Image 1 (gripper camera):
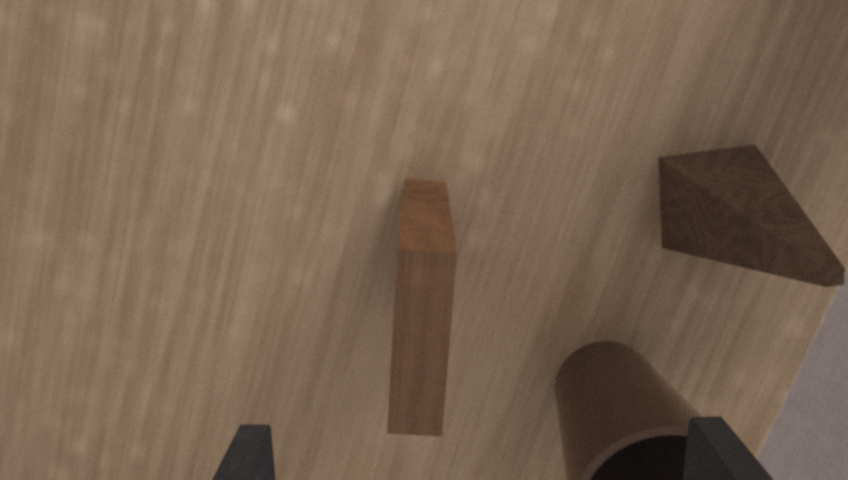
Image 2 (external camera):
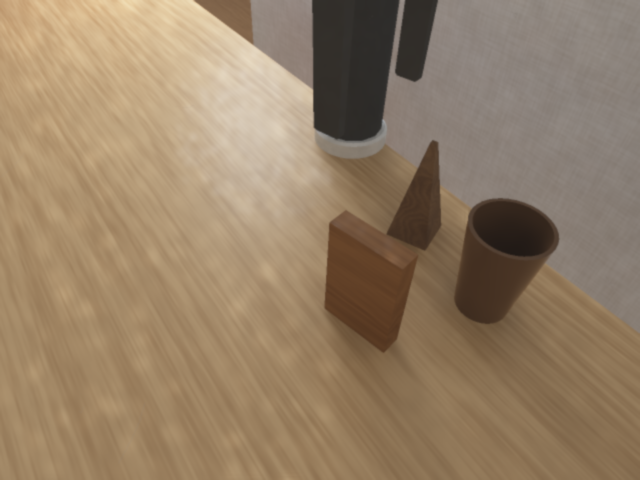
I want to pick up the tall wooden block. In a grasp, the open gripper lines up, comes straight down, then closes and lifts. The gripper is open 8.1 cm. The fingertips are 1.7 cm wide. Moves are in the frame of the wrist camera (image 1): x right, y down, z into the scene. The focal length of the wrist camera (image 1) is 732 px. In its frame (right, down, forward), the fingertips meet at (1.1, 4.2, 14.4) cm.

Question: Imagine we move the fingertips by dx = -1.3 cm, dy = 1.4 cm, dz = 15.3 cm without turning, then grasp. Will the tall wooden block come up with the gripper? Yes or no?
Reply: Yes

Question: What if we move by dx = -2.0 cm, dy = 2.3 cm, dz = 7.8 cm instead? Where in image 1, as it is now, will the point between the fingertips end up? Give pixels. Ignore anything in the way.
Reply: (394, 456)

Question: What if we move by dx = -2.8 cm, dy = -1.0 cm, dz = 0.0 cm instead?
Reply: (339, 406)

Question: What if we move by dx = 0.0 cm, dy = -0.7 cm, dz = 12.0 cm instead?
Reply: (454, 338)
